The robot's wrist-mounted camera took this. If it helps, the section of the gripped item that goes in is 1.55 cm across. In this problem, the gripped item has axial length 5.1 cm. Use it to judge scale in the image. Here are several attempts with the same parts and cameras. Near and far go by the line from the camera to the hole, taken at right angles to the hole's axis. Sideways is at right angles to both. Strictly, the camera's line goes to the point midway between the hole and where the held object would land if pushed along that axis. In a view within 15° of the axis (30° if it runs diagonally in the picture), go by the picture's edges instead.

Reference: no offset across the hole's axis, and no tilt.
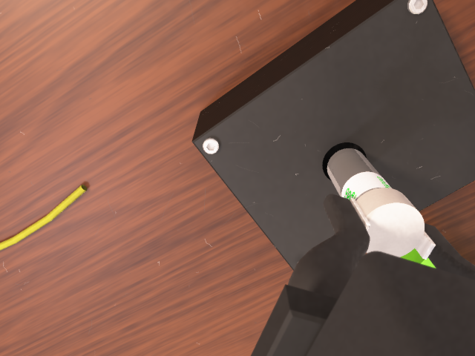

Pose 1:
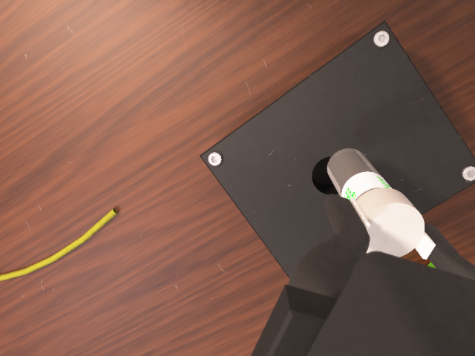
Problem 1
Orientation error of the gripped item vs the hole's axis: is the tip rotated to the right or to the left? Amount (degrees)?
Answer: 7° left
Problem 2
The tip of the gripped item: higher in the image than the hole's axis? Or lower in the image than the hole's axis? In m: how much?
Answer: 0.0084 m higher
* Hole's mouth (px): (331, 175)
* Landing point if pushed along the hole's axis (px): (338, 157)

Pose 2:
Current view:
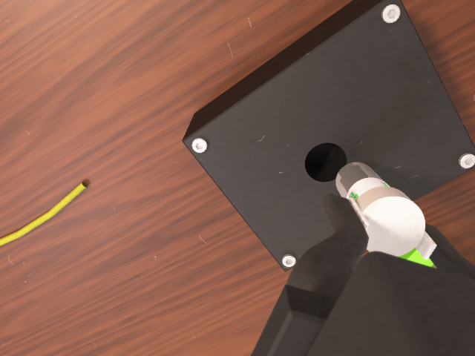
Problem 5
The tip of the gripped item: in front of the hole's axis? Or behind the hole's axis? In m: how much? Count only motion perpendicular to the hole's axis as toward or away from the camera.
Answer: 0.0076 m behind
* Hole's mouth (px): (325, 162)
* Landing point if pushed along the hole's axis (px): (347, 169)

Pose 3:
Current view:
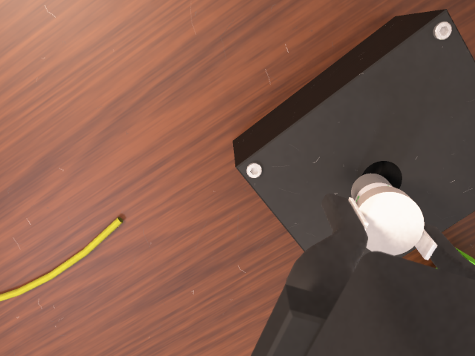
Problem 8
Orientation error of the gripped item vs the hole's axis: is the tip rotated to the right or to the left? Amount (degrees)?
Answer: 14° right
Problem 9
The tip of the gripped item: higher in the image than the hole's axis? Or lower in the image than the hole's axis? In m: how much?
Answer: 0.0015 m lower
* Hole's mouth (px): (381, 181)
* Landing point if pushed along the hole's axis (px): (363, 184)

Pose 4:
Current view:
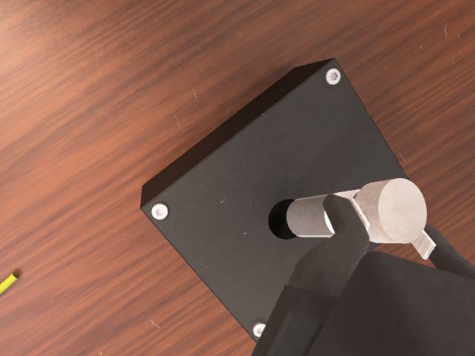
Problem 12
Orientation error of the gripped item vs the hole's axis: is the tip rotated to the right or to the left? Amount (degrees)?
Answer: 14° left
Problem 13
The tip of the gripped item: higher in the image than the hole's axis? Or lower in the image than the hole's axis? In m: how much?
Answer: 0.0041 m higher
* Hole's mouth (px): (288, 219)
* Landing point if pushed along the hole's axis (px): (291, 210)

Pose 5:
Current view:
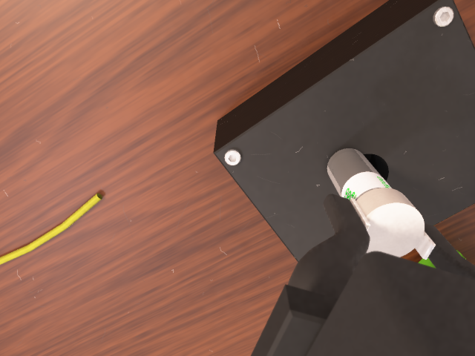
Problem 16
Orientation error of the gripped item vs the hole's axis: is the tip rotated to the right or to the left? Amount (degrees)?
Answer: 0°
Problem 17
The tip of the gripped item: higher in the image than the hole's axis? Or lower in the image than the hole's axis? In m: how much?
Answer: 0.0039 m higher
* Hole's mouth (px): (366, 174)
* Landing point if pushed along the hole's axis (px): (346, 165)
